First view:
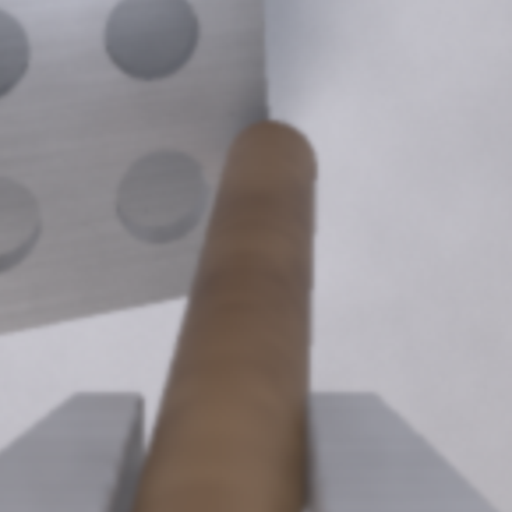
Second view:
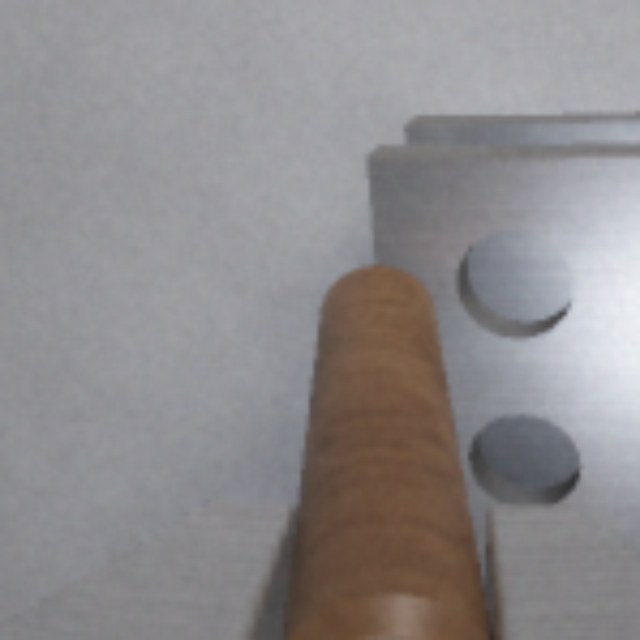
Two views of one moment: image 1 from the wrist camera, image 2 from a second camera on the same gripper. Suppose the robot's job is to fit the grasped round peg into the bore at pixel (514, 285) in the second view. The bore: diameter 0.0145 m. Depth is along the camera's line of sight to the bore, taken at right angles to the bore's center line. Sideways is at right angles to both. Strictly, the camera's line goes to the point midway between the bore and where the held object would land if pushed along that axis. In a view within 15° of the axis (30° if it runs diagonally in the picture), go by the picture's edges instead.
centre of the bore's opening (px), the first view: (163, 196)
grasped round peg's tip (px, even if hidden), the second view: (377, 313)
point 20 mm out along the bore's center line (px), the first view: (181, 260)
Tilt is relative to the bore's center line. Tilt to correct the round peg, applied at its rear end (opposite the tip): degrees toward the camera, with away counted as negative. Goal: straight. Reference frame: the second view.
-12°
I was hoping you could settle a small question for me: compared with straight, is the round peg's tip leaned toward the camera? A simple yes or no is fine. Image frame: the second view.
No
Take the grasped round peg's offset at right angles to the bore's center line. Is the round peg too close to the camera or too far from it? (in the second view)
Too far
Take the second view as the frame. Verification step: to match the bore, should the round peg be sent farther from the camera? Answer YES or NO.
NO
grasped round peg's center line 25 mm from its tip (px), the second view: (379, 391)
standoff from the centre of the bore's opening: 0.002 m
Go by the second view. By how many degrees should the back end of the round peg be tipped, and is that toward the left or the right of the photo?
13°, toward the left.
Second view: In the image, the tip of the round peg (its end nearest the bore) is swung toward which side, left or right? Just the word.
left
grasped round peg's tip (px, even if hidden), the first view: (272, 159)
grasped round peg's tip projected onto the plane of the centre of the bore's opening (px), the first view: (269, 155)
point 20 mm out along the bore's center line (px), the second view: (478, 350)
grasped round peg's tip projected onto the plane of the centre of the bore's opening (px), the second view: (381, 308)
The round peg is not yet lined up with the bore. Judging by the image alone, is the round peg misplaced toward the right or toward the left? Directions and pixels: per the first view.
Toward the right
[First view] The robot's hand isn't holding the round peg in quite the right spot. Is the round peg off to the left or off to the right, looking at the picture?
It's off to the right.
